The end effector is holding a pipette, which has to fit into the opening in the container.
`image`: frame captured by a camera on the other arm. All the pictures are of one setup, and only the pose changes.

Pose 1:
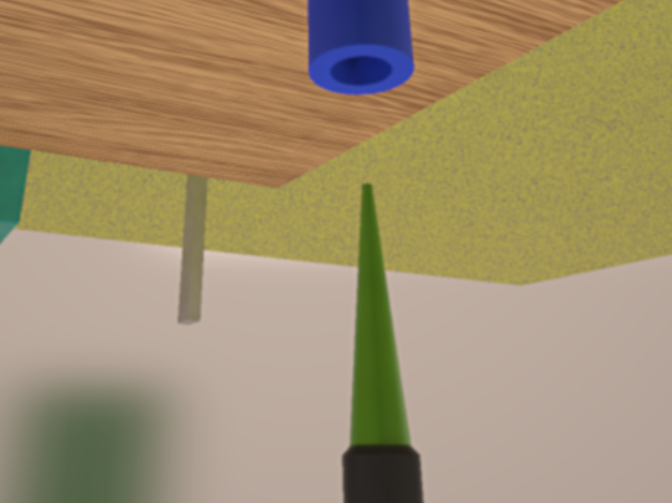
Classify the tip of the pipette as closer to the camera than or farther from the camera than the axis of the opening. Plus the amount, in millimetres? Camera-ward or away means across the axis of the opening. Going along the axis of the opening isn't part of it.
0 mm
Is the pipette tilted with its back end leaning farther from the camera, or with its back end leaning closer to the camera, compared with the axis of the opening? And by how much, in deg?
0°
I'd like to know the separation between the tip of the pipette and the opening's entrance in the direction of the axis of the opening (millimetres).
17 mm

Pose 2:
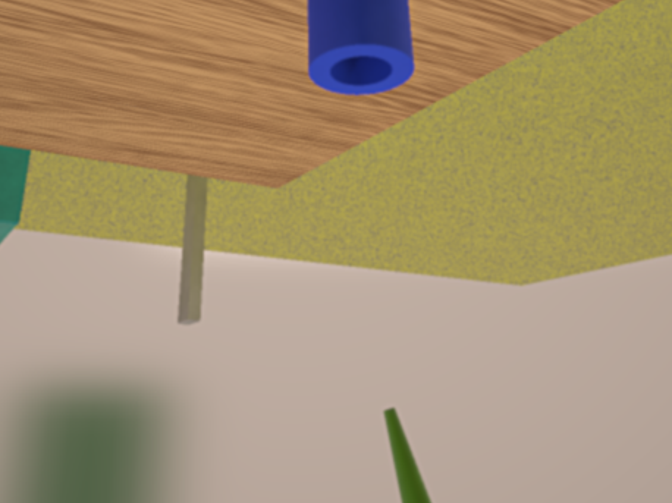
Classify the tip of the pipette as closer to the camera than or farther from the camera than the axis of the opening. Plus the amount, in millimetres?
Farther, 2 mm
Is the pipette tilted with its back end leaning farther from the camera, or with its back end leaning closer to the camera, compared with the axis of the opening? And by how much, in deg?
Closer, 5°
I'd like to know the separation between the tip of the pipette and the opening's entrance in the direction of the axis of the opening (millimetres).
44 mm

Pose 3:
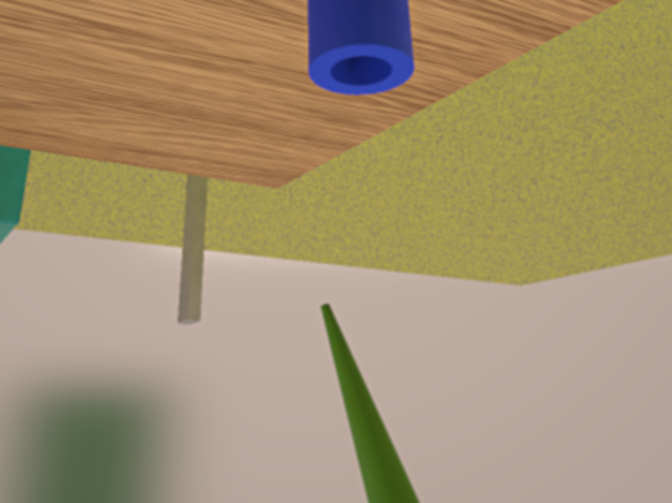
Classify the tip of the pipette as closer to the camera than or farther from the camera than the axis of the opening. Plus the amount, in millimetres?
Farther, 17 mm
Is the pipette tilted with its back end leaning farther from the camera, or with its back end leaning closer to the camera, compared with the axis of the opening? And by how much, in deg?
Closer, 9°
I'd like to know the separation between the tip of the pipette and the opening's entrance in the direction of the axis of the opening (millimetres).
29 mm
